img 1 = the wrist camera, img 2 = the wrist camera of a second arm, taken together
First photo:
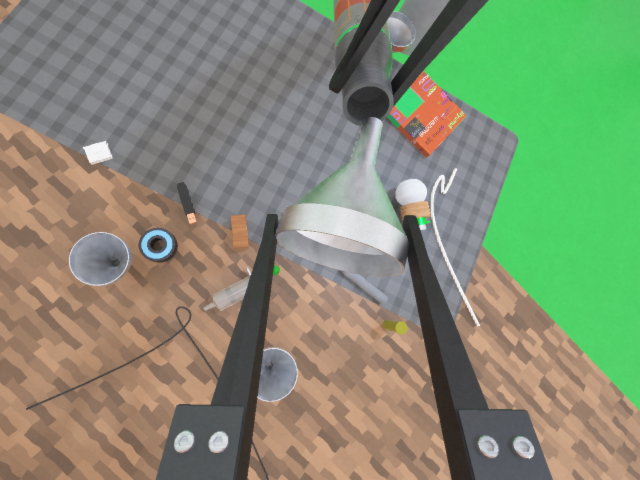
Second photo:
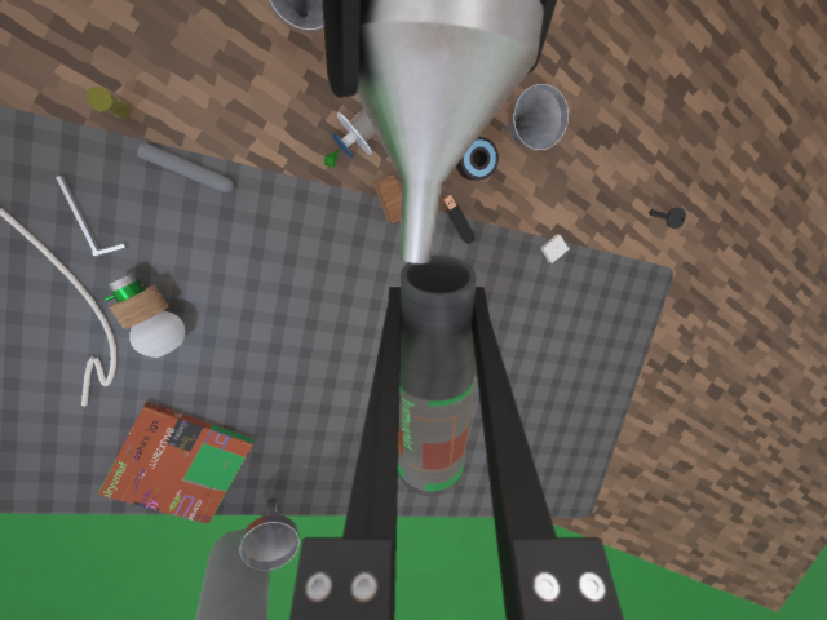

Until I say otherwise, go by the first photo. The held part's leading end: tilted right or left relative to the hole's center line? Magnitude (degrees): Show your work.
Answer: Leading end at (372, 123)
50 mm back along its center line: (346, 224)
If it were straight, that would be at (382, 211)
The difference has a component of 38.2 px left
At about 2.56 px/mm, that's 38.2 / 2.56 = 14.9 mm
Its back end leans asin(14.9 / 50) = 17° that way, so its leading end points right
So: 17° right
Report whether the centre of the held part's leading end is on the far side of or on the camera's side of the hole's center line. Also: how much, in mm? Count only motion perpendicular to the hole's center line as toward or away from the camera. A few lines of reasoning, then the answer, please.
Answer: The first photo: leading end at (372, 123), hole at (367, 105)
The second photo: leading end at (415, 260), hole at (438, 274)
Let g be the gap along the axis, d the offset away from the first photo's camera, and s the offset to the right in the first photo
s ≈ 1.3 mm
In the first photo it looks 7.8 mm out along the axis: 0.6 g + 0.8 d - 0.01 s = 7.8
In the second photo it looks 4.1 mm out along the axis: 0.84 g + 0.38 d - 0.4 s = 4.1
Solving: g = 1.6 mm, d = 8.5 mm
So: 8.5 mm to the far side
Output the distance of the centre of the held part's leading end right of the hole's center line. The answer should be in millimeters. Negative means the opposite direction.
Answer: 1.3
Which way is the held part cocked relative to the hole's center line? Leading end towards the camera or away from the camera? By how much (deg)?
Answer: 12° towards
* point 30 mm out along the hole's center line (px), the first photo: (372, 154)
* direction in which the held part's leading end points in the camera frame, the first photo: [0.26, -0.93, 0.27]
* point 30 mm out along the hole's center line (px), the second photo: (442, 173)
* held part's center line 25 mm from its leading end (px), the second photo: (422, 172)
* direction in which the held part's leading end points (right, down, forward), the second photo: [-0.08, 0.95, 0.29]
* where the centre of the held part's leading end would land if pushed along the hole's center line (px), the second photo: (415, 265)
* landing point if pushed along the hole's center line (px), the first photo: (372, 120)
